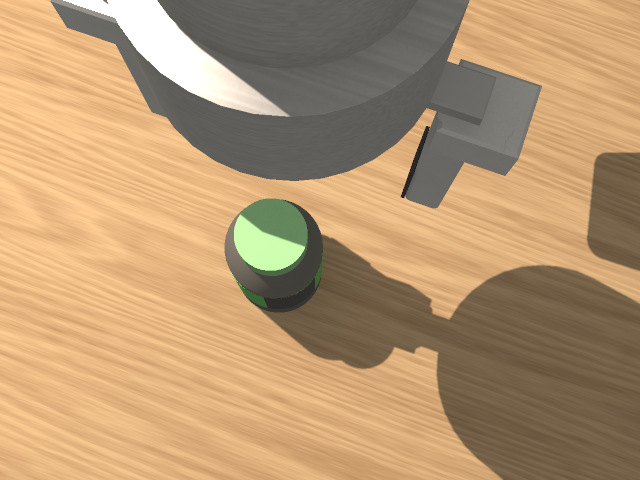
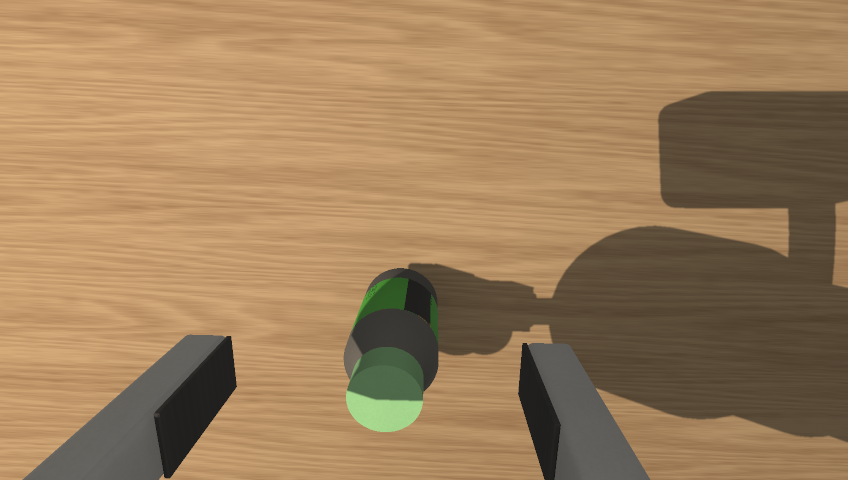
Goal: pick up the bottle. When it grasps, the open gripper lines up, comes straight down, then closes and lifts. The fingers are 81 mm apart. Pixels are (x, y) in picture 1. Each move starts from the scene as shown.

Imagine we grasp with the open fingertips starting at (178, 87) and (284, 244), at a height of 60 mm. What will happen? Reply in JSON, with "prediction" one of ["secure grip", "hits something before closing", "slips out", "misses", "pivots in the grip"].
{"prediction": "hits something before closing"}

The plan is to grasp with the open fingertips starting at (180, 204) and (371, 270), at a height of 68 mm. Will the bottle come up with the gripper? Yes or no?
Yes

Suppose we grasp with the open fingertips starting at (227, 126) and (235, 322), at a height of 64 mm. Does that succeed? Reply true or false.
false

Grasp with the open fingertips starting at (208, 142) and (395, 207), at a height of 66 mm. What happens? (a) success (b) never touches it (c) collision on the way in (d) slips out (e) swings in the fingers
b

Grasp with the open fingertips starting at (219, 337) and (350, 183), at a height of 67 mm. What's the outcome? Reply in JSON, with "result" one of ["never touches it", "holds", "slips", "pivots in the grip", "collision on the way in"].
{"result": "holds"}

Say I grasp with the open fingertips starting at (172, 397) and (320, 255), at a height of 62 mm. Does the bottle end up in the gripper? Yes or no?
No

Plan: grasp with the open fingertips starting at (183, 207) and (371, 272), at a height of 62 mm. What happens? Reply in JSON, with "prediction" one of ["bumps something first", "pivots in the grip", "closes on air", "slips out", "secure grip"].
{"prediction": "secure grip"}

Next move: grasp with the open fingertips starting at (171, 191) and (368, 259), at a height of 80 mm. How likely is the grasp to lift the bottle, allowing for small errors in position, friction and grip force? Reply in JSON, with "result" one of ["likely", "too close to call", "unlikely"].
{"result": "likely"}

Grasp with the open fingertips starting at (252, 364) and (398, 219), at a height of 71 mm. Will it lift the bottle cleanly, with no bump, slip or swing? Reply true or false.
false

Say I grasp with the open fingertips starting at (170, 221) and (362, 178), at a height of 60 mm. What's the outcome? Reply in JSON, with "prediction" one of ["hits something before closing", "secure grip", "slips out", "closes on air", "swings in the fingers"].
{"prediction": "slips out"}

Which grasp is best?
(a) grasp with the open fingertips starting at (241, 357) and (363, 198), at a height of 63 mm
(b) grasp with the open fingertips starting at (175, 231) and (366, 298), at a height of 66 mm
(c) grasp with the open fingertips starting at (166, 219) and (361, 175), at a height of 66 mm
(b)
